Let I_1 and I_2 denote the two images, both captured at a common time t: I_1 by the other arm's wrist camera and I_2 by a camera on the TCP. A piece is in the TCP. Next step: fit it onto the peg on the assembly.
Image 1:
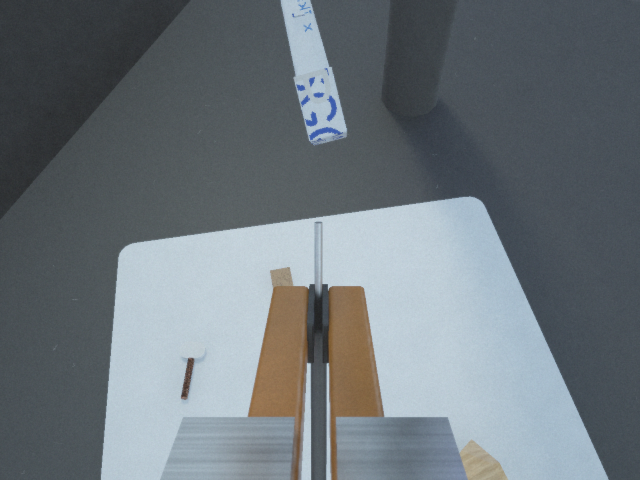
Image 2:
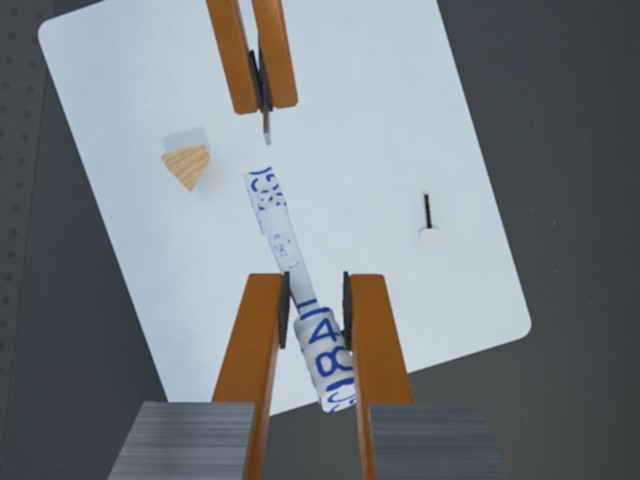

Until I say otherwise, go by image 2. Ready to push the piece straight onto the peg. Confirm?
Not yet. Tilt the piece's back end 14 degrees to the left and 2 degrees away from the viewer, pivoting on its leading end. Turn it 3 degrees anticlockwise, as seen from its back end. Move the piece 3.2 mm to the right. Then guide it straight on.
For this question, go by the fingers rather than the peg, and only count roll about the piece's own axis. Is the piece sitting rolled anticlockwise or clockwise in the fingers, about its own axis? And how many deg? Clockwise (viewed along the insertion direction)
anticlockwise, 4 degrees
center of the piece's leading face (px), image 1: (329, 139)
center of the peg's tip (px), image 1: (318, 222)
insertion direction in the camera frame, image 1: [0.00, 0.99, 0.12]
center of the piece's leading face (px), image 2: (260, 184)
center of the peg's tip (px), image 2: (267, 139)
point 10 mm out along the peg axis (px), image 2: (268, 156)
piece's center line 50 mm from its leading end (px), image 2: (301, 290)
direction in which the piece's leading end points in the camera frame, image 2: [-0.33, -0.74, 0.58]
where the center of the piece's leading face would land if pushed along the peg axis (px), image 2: (259, 140)
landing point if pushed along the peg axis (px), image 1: (329, 222)
